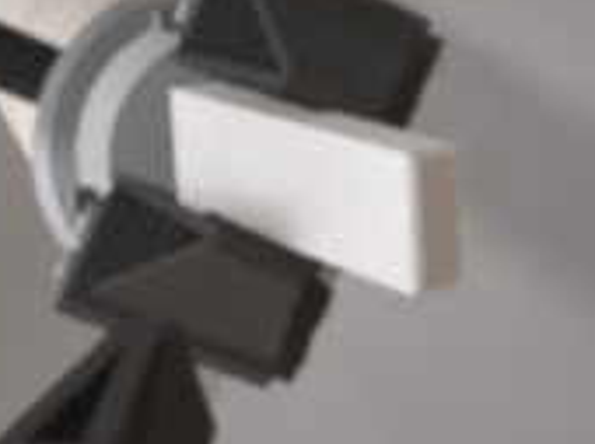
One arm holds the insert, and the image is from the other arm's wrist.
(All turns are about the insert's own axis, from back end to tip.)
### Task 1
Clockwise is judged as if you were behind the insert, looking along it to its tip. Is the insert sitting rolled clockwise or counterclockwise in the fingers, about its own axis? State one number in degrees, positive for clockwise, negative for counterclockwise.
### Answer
30
